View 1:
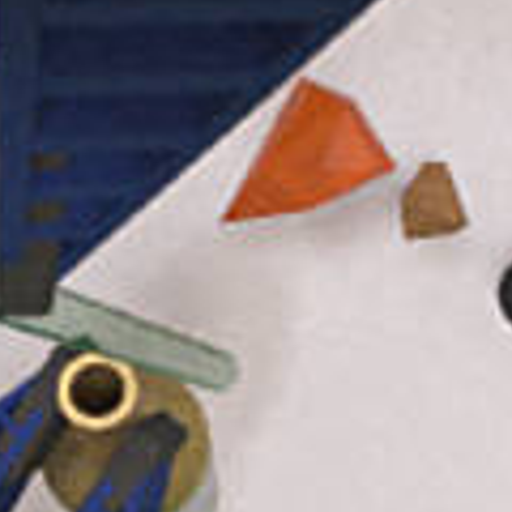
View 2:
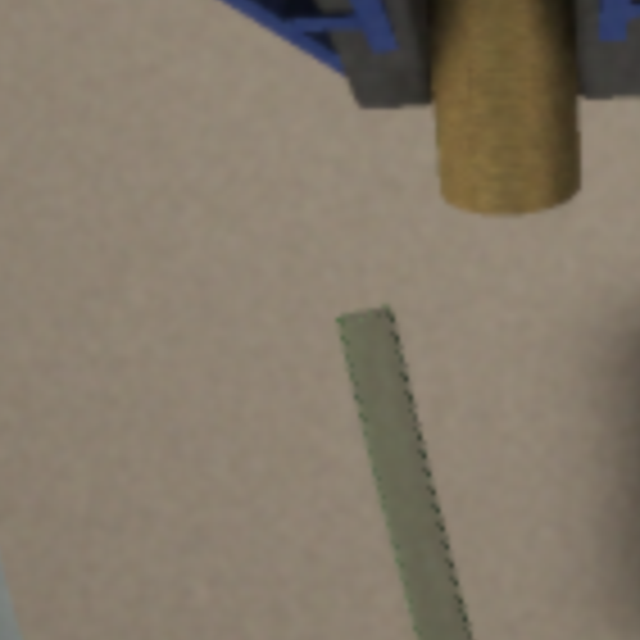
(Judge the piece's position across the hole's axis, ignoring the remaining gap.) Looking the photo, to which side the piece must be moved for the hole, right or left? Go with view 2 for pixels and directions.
Right
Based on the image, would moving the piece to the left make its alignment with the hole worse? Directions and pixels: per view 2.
Yes
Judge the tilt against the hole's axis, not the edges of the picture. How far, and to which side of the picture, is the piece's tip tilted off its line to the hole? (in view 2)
7° to the left
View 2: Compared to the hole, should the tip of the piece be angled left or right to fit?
Right.
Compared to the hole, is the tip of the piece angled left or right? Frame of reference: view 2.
Left.
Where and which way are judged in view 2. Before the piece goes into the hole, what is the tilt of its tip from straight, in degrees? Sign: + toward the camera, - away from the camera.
-20°
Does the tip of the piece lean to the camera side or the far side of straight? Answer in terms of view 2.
It leans to the far side, by 20°.
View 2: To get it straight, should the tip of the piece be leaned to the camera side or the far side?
Lean it 20° to the camera side.
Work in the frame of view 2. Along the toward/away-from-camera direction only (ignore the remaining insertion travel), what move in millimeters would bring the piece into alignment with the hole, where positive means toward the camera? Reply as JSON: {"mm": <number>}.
{"mm": 17.0}
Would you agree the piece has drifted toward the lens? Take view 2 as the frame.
No
